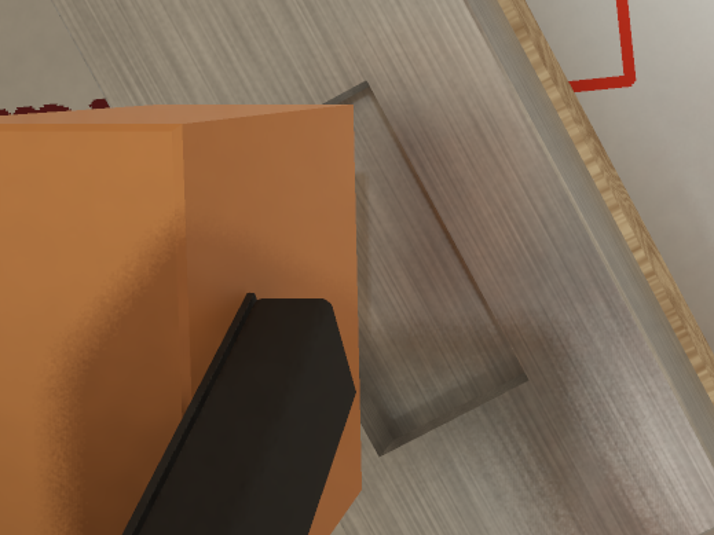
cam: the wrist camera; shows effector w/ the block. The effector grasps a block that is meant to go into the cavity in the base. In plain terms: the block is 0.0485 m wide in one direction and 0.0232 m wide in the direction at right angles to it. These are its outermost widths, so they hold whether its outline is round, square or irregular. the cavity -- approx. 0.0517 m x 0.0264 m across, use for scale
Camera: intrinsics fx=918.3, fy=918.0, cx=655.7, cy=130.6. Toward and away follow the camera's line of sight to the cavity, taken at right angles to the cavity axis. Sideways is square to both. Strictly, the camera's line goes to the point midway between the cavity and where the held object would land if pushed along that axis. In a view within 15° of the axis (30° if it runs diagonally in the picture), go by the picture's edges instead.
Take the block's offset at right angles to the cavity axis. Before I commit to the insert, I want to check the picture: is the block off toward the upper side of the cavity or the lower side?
It's off toward the upper side in the picture.
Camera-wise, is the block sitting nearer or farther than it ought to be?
farther
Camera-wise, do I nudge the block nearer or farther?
nearer
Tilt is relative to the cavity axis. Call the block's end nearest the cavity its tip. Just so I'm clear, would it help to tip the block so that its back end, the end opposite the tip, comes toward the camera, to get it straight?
No
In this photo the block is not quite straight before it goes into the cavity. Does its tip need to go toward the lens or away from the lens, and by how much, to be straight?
Toward the lens, 1.7°
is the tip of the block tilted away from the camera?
yes
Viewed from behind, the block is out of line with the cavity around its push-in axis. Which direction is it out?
Clockwise
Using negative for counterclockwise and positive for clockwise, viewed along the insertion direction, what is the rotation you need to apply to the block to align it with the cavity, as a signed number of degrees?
-27.9°
